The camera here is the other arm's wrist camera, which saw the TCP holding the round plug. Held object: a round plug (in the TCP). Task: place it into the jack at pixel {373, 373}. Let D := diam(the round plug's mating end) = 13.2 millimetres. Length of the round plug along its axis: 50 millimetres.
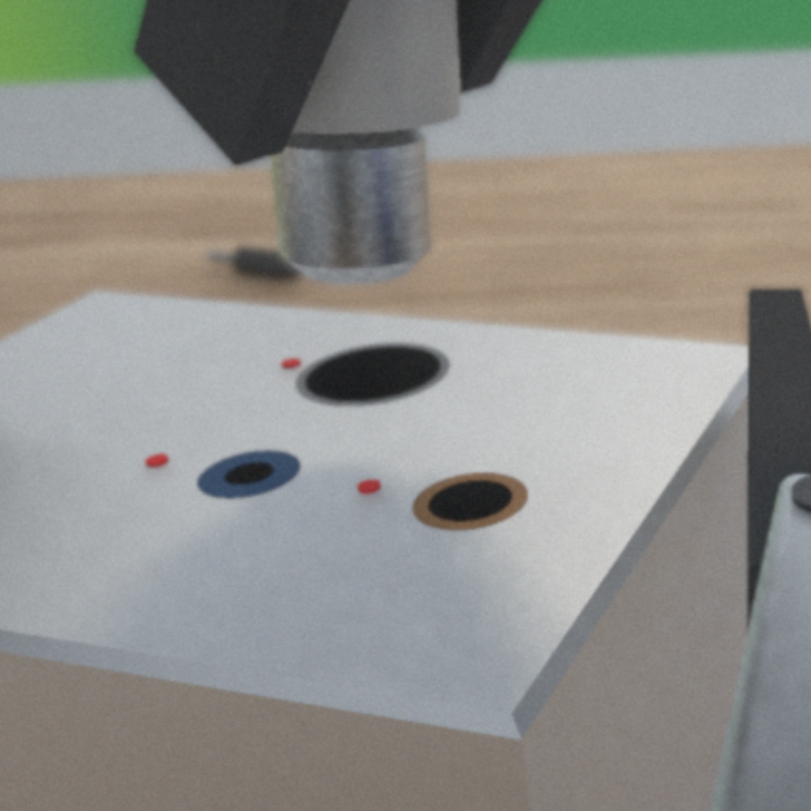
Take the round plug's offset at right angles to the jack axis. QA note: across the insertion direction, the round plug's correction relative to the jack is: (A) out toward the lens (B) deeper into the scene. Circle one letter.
B

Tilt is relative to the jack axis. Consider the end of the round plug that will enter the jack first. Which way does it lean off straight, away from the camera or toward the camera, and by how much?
Toward the camera, 3.9°

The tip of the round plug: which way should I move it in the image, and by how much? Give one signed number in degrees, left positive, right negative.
-4.8°
